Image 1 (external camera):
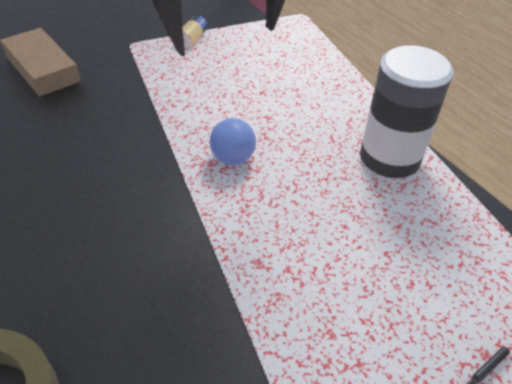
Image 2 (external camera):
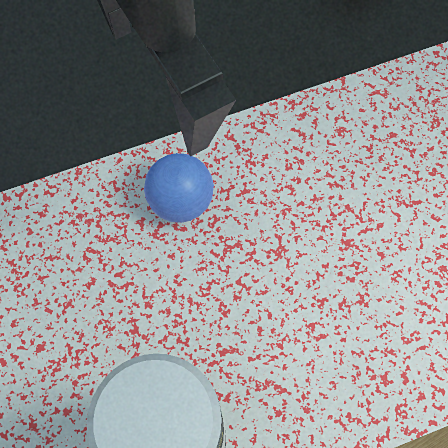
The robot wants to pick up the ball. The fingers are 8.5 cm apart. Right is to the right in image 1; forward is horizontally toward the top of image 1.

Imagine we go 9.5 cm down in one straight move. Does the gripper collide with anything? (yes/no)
no
